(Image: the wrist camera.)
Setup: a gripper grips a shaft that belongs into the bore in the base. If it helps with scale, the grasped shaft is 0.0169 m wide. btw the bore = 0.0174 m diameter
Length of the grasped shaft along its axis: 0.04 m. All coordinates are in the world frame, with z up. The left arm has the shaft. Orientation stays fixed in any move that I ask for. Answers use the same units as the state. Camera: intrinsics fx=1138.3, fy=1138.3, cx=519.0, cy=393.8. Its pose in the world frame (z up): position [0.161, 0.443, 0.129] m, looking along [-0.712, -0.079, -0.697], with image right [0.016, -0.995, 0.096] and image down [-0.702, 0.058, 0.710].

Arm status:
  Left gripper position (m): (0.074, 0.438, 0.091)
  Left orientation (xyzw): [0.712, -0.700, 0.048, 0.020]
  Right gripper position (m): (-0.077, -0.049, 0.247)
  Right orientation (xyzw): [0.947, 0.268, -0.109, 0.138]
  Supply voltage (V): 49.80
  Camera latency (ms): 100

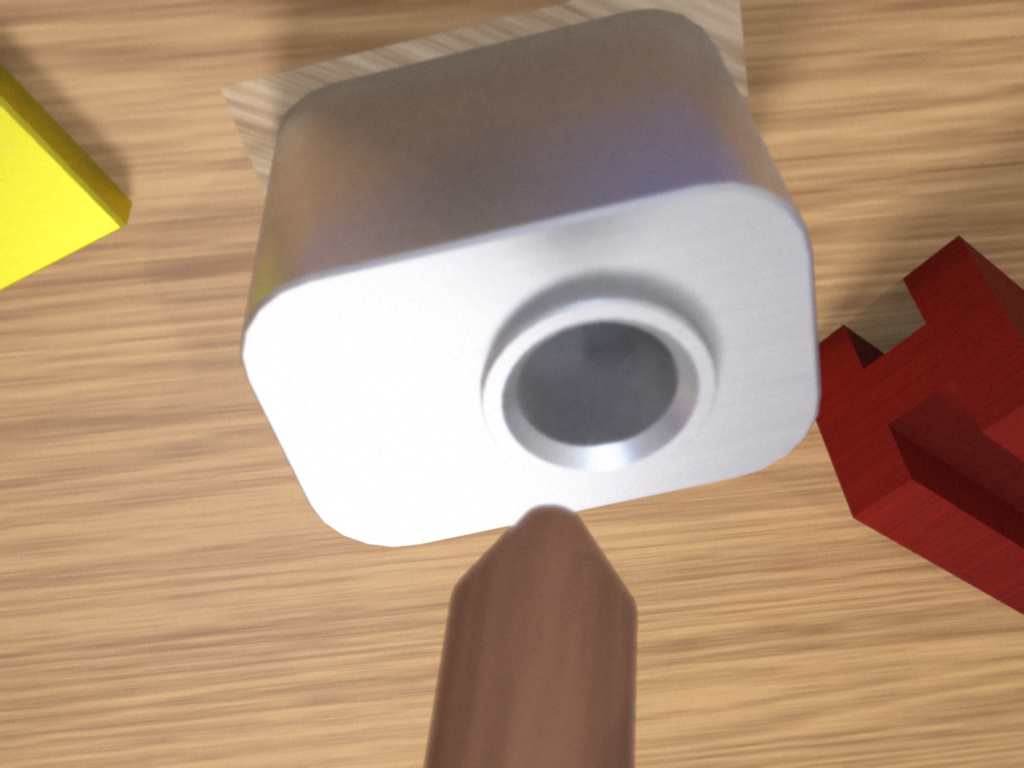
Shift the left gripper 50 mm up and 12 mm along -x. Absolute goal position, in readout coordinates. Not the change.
(0.062, 0.438, 0.141)

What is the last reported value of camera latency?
100 ms
